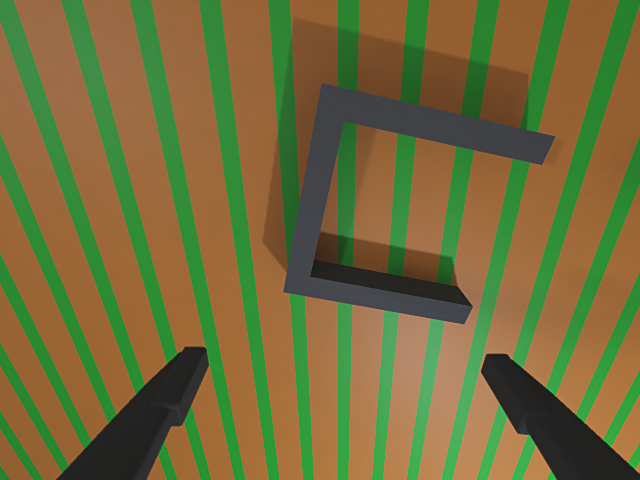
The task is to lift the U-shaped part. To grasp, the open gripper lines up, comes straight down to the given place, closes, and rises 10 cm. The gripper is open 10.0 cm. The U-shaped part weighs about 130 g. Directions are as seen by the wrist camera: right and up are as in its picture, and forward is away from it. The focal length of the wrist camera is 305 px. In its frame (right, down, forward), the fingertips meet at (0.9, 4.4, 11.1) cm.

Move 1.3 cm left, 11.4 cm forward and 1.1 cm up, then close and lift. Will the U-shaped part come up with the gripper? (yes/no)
no

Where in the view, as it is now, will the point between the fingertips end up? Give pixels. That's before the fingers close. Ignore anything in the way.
(314, 283)
